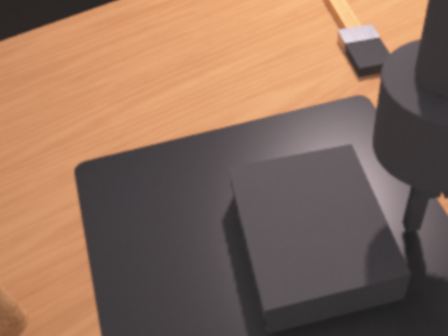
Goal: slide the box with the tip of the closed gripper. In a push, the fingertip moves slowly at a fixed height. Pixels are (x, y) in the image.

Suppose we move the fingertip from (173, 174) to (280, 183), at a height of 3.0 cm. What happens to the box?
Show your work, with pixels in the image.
In the image, it goes mostly right.
The center of mass is at (313, 231). Projected to the push's height, it's at (313, 222).
The push's line passes above the center of mass.
Pushing right, above the center of mass, turns it clockwise.
Answer: It slides, and turns clockwise by about 20° (seen from above).
